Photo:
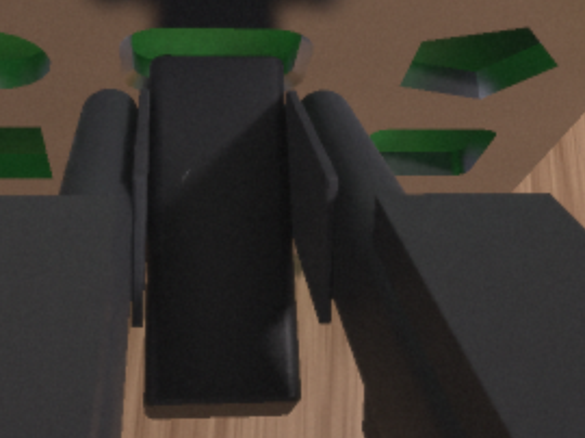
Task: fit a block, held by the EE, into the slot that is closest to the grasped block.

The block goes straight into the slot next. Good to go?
Yes. It's lined up and straight, so slide it straight in.

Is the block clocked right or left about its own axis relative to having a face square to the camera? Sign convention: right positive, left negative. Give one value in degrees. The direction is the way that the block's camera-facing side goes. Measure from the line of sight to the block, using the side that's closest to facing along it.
3.6

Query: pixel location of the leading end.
x=215, y=72

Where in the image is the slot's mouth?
x=215, y=63

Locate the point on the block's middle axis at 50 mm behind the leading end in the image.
x=220, y=381

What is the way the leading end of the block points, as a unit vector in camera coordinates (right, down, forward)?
[-0.04, -0.86, 0.50]

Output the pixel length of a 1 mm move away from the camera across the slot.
2.6

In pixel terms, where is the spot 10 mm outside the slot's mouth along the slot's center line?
x=216, y=117

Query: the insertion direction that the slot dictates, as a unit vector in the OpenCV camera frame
[-0.04, -0.86, 0.50]

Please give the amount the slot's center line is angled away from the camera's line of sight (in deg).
63.2 degrees

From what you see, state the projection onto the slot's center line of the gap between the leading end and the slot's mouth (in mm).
1.2 mm

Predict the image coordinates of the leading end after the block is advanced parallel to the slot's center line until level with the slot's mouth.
x=215, y=66

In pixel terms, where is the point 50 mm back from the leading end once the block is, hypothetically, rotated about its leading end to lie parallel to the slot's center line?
x=220, y=381
